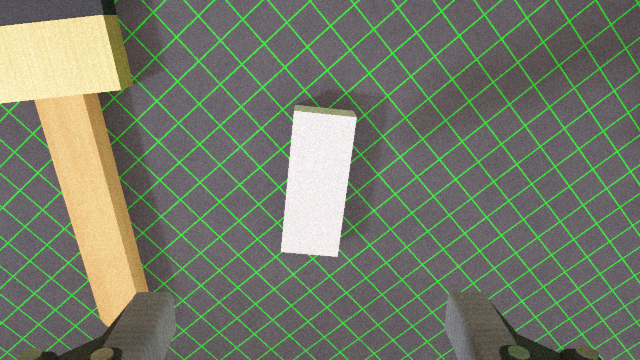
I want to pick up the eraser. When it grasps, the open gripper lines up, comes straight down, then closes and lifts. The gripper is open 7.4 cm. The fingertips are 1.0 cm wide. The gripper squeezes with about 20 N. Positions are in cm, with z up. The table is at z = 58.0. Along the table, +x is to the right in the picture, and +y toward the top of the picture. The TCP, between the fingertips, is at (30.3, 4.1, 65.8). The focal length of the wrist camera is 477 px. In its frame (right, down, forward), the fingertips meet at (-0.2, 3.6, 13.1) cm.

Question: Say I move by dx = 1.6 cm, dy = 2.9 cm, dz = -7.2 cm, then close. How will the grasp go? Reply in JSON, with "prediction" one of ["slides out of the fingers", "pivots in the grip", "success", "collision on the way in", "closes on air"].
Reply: {"prediction": "success"}
